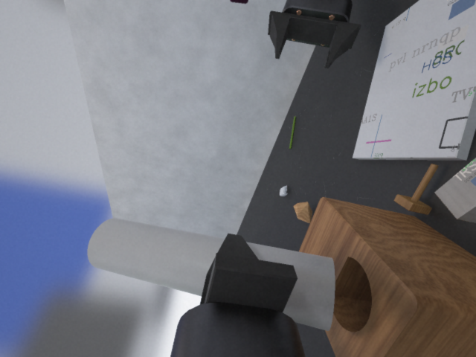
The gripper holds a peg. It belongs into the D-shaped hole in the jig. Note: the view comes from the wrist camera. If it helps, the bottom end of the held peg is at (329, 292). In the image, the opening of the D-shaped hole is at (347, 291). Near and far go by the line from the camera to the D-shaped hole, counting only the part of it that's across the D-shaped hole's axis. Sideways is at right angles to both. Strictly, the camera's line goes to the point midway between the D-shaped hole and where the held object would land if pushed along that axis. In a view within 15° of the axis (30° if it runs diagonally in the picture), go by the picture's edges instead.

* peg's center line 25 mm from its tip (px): (277, 280)
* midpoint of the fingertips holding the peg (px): (226, 263)
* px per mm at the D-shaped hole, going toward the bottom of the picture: 2.2
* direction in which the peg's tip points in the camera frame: [0.95, 0.10, -0.28]
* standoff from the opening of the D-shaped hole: 10.5 mm
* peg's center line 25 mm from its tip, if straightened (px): (280, 284)
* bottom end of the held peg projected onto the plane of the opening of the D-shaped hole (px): (349, 295)
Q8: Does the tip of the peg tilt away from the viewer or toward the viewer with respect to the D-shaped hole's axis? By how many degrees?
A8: 24 degrees toward
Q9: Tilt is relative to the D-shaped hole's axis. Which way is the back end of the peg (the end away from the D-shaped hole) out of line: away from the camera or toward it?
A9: Away from the camera
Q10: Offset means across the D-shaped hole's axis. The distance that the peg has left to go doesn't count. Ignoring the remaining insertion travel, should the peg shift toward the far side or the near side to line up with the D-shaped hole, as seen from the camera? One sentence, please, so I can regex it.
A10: It should shift toward the far side.
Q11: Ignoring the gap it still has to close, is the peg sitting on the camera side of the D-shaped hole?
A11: Yes
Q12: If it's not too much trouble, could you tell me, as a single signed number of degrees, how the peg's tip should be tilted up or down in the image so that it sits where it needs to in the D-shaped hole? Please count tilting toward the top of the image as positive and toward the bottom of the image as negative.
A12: +4°
